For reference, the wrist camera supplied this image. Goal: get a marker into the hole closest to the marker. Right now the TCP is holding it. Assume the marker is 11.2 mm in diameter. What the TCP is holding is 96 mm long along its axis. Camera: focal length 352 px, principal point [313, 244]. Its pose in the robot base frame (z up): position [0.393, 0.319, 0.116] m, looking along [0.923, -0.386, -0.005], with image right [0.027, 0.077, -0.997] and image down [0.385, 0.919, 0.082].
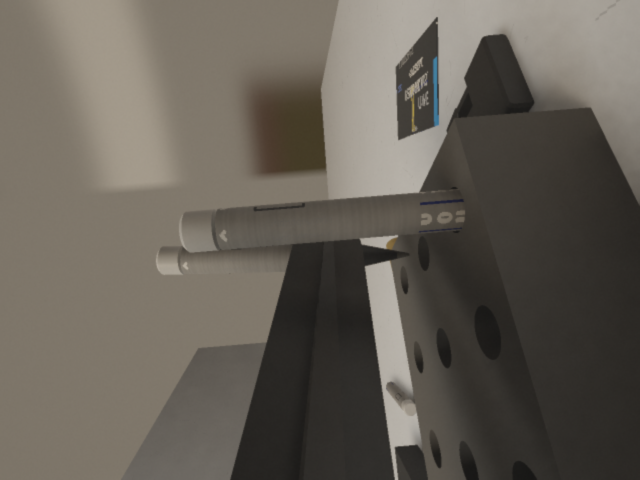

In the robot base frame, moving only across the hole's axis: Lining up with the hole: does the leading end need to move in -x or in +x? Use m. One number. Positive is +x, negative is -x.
-0.009
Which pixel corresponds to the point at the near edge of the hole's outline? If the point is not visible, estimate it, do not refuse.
[429, 253]
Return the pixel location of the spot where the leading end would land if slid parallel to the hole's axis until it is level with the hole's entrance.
[415, 253]
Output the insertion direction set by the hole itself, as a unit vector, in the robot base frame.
[0.00, 0.00, -1.00]
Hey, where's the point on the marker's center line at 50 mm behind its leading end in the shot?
[279, 257]
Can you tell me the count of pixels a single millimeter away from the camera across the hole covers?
0.9
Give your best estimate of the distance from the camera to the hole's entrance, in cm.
13.2 cm
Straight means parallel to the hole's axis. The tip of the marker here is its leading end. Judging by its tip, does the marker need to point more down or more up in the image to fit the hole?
up
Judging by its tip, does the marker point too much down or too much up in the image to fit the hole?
down
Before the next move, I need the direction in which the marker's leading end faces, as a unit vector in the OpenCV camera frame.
[1.00, -0.02, -0.03]
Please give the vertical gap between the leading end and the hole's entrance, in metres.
0.003 m
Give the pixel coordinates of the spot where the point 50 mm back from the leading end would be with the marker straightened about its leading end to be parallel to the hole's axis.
[279, 265]
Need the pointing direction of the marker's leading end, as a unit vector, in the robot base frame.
[-0.01, 0.06, -1.00]
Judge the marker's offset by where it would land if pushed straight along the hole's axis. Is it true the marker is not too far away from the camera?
No
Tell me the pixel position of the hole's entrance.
[423, 253]
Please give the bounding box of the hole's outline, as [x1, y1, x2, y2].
[417, 236, 429, 271]
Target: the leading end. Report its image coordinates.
[409, 254]
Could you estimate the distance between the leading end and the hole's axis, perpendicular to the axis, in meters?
0.009 m
